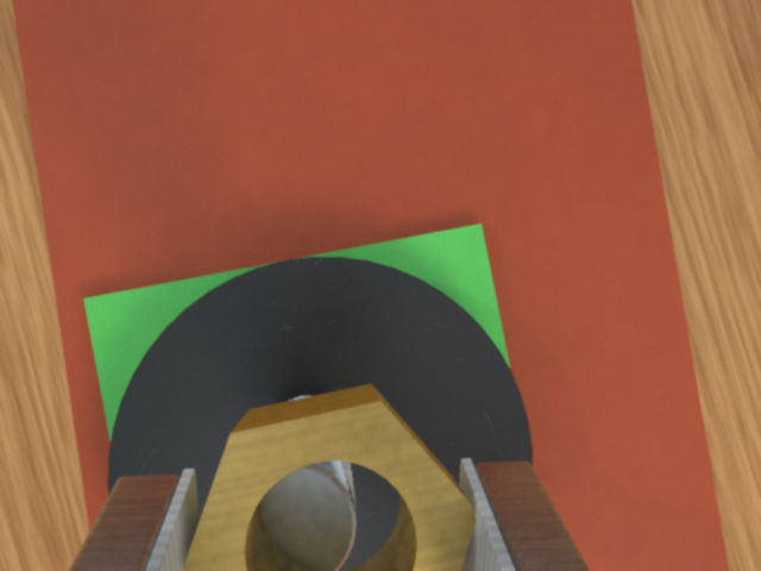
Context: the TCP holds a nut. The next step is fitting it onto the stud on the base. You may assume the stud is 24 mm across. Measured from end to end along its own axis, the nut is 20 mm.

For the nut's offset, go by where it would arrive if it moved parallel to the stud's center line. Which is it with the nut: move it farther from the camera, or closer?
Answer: Move it farther from the camera, 5.5 mm.
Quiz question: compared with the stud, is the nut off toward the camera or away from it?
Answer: Toward it
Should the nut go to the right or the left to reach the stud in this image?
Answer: The left
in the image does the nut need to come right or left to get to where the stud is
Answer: left
